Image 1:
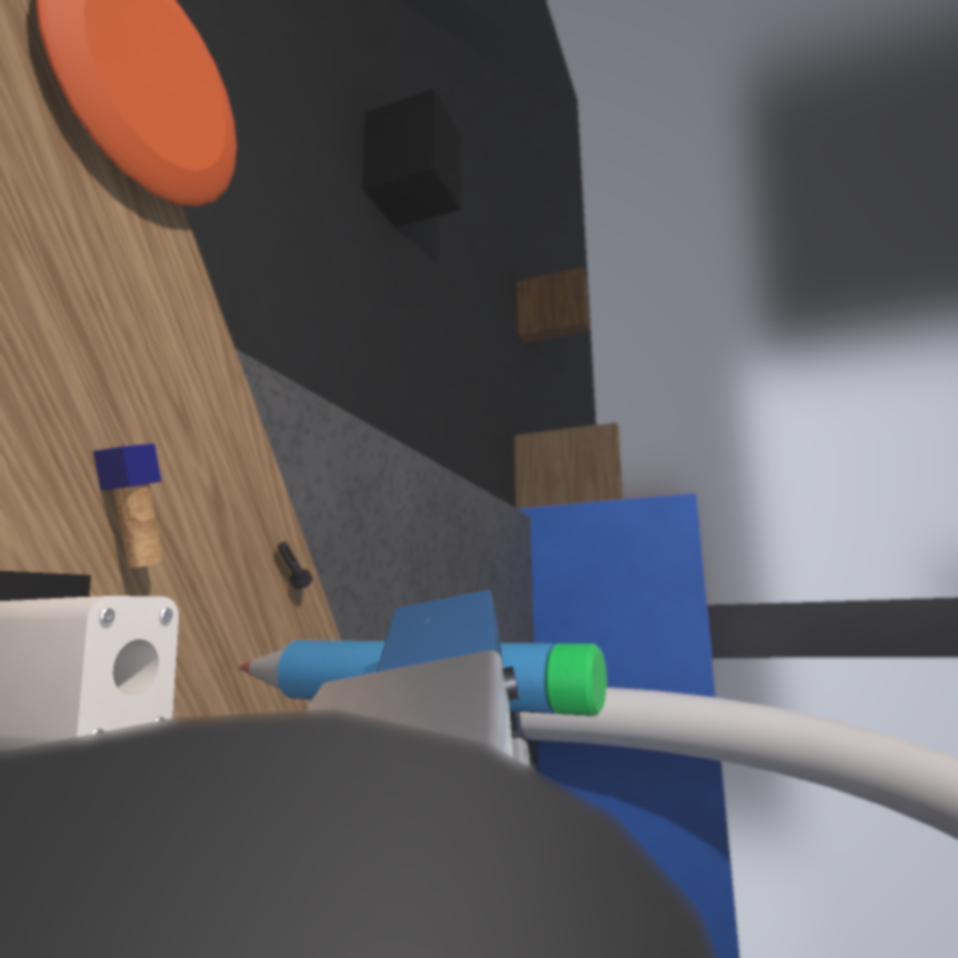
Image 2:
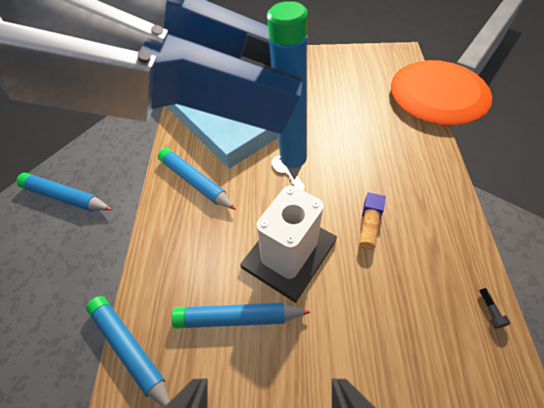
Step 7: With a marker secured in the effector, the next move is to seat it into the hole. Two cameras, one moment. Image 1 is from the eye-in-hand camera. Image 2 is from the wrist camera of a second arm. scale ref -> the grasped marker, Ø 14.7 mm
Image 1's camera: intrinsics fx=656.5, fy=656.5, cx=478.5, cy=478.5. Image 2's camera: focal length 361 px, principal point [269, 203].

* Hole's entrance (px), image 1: [136, 667]
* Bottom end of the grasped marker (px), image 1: [241, 667]
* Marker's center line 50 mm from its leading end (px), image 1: [400, 672]
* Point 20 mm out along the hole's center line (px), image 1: [189, 667]
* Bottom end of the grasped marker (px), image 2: [294, 179]
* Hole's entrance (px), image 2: [293, 214]
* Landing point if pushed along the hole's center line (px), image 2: [293, 214]
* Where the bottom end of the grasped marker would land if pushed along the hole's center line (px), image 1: [136, 666]

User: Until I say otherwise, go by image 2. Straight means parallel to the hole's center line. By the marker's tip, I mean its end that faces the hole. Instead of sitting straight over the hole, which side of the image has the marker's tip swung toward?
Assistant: Right

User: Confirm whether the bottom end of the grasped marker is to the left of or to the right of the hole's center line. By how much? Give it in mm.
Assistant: Left, 0.2 mm
